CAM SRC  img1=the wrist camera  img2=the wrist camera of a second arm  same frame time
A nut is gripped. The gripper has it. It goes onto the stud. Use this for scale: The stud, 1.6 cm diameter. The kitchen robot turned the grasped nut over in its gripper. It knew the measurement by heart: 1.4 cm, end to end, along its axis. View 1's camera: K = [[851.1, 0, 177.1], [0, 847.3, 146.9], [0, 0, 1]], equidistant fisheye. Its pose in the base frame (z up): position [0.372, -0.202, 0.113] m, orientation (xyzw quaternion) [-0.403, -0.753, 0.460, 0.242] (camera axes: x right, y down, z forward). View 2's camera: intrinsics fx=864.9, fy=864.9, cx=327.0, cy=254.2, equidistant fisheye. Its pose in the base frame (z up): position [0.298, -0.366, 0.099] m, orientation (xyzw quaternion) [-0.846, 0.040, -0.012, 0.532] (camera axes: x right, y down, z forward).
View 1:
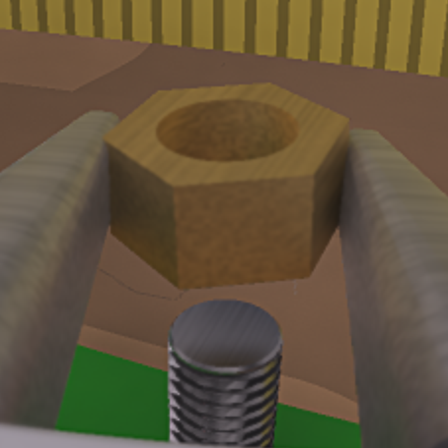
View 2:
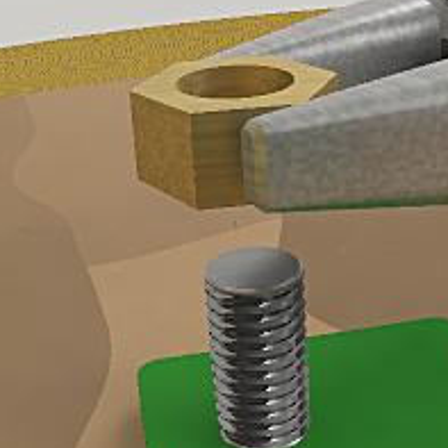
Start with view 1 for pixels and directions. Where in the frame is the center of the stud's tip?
[225, 331]
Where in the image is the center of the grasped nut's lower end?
[229, 226]
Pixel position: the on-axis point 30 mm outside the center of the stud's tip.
[232, 131]
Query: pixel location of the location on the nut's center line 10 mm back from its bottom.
[228, 155]
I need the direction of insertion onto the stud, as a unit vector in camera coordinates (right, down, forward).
[0.01, 0.89, 0.46]
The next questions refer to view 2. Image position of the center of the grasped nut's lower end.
[238, 170]
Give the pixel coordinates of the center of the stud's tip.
[252, 266]
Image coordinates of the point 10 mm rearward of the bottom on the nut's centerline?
[235, 105]
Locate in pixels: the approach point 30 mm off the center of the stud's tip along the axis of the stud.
[241, 76]
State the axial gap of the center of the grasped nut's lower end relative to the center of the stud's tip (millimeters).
16.1 mm
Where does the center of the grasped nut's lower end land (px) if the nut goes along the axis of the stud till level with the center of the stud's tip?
[245, 268]
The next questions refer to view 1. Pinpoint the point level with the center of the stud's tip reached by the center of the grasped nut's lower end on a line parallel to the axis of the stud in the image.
[226, 325]
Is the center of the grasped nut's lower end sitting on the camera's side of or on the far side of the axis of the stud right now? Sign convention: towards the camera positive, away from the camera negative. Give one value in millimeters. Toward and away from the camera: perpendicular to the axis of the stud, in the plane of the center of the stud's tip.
-1.3
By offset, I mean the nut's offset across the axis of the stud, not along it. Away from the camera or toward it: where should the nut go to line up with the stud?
Toward it
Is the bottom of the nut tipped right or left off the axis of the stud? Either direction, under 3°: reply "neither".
neither
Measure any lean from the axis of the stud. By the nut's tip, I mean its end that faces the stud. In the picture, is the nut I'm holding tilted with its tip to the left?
No
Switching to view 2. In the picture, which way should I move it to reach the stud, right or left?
right
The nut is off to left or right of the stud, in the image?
Left
